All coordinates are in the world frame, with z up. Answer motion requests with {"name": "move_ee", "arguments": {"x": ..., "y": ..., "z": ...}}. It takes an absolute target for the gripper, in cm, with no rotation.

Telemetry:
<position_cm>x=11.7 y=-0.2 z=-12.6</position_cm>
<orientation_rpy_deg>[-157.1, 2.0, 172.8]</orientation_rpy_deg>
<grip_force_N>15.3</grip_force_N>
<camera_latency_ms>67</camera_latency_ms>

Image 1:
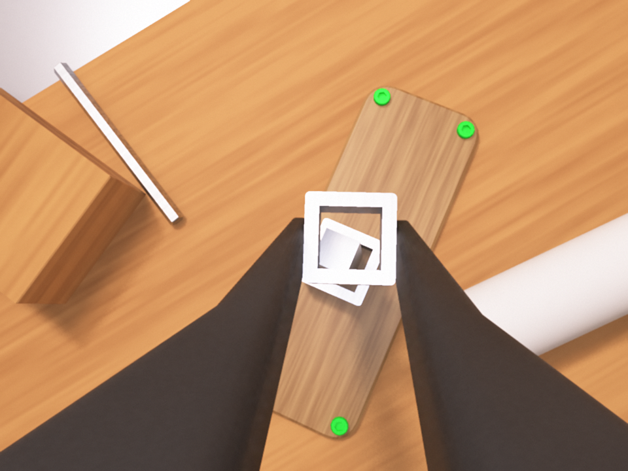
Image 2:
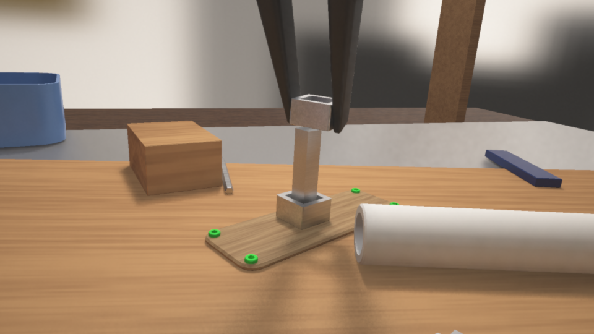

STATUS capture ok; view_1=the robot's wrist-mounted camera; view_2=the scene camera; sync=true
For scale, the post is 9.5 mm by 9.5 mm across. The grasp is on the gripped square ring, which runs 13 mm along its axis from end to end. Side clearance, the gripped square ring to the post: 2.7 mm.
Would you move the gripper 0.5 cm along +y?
{"name": "move_ee", "arguments": {"x": 11.7, "y": 0.3, "z": -12.6}}
